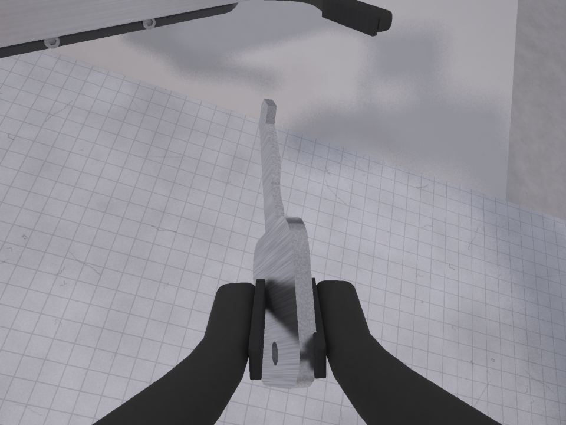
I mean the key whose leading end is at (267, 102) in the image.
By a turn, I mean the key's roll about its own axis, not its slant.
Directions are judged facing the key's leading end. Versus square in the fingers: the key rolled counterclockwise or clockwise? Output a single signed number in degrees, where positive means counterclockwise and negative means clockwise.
17
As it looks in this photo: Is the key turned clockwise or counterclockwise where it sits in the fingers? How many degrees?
Clockwise, 17 degrees
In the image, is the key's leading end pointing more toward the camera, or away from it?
Away
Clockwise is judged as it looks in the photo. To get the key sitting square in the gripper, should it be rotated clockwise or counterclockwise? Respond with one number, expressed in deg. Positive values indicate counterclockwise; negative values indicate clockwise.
17
